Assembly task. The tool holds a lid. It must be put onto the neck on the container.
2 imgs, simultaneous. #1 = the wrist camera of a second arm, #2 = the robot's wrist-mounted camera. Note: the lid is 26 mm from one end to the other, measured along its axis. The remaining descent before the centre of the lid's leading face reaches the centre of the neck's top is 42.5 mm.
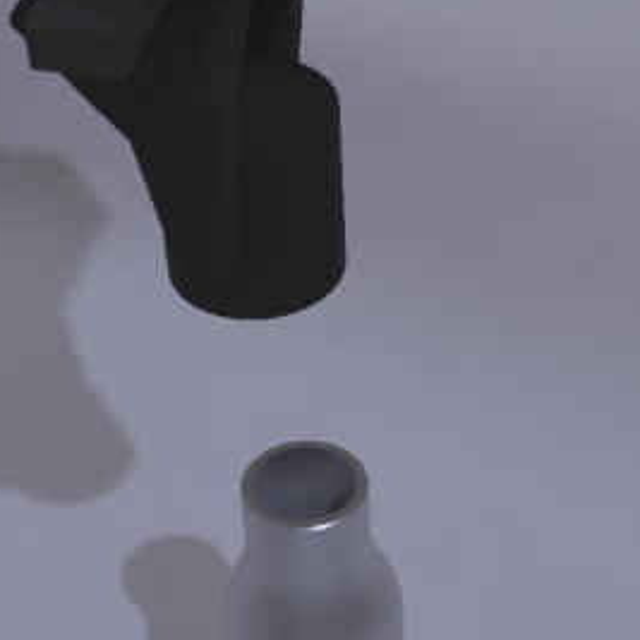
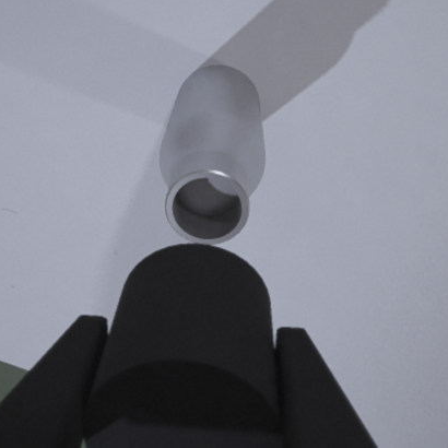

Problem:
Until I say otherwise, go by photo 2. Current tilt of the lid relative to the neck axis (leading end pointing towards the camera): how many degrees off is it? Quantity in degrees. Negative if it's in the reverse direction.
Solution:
0

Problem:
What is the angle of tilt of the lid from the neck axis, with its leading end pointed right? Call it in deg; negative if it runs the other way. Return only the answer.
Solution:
0

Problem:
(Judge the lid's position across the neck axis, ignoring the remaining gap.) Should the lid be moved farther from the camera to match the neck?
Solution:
Yes

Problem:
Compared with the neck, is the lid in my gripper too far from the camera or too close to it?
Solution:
It's too close to the camera.

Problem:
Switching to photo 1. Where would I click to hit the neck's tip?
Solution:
(304, 482)

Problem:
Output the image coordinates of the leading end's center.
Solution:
(257, 264)

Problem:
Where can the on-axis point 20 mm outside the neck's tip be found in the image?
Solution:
(297, 388)

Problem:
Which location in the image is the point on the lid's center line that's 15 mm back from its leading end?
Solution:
(249, 176)

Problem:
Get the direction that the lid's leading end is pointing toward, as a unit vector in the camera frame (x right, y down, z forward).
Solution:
[0.02, 0.68, 0.73]

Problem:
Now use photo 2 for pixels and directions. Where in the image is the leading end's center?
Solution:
(195, 306)

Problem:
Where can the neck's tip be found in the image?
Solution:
(206, 209)

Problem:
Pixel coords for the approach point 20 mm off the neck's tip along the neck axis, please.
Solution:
(202, 255)

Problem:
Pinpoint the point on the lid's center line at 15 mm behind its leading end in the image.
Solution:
(188, 372)

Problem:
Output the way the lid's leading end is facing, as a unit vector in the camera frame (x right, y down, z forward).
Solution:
[0.06, -0.38, 0.92]

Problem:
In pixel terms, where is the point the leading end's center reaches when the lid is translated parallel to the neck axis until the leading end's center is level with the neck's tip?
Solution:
(208, 192)

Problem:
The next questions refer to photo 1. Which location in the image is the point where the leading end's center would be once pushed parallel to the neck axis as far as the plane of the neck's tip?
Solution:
(276, 478)

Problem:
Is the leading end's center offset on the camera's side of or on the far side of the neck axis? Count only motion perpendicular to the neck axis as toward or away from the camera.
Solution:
far side

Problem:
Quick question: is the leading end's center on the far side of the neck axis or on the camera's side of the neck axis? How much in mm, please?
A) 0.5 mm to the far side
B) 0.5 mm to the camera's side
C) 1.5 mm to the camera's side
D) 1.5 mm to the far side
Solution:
D

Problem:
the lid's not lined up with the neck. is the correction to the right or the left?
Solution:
to the right
